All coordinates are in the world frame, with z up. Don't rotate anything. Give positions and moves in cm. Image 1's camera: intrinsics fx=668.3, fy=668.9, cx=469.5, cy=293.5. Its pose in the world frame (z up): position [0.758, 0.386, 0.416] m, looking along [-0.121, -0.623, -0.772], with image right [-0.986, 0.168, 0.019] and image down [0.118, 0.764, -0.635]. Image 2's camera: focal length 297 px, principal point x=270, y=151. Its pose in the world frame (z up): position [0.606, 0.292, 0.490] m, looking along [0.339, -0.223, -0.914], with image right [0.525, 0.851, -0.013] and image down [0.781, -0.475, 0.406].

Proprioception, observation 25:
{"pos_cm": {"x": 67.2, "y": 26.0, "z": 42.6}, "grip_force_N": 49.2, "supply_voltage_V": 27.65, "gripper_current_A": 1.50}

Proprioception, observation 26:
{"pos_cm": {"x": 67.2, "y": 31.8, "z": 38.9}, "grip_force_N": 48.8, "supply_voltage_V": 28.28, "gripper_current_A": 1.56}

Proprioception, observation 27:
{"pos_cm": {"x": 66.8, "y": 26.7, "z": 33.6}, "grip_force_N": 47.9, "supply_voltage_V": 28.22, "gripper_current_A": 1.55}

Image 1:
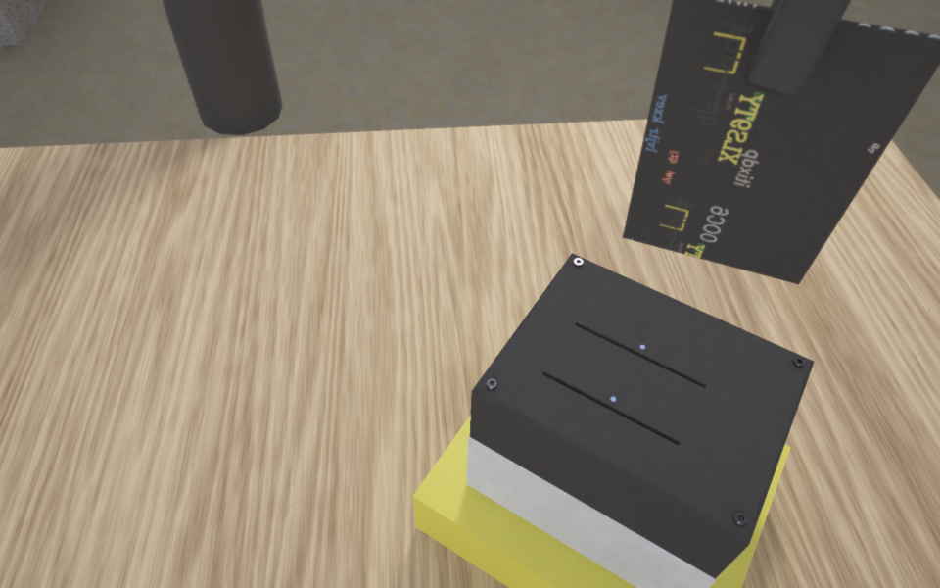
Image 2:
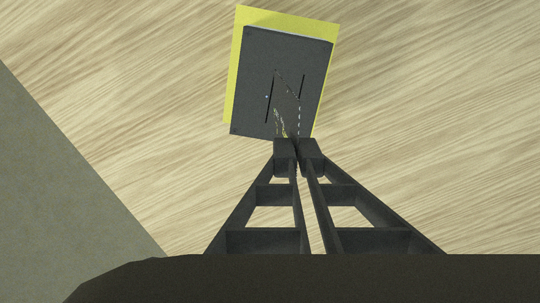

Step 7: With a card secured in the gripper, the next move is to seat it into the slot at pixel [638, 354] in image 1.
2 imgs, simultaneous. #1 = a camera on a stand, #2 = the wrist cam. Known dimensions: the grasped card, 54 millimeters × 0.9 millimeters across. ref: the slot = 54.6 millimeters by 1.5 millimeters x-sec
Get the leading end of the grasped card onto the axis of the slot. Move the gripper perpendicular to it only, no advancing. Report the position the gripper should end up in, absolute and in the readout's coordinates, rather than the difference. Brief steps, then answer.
Now at {"x": 66.8, "y": 26.7, "z": 33.6}
Move by {"x": 0.6, "y": -0.8, "z": 0.0}
x: 66.8 + 0.6 = 67.4
y: 26.7 - 0.8 = 25.9
z: 33.6 + 0.0 = 33.6
=> {"x": 67.4, "y": 25.9, "z": 33.6}
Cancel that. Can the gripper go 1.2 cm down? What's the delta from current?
{"x": 0.0, "y": 0.0, "z": -1.2}
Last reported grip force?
47.9 N
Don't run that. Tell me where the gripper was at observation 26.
{"x": 67.2, "y": 31.8, "z": 38.9}
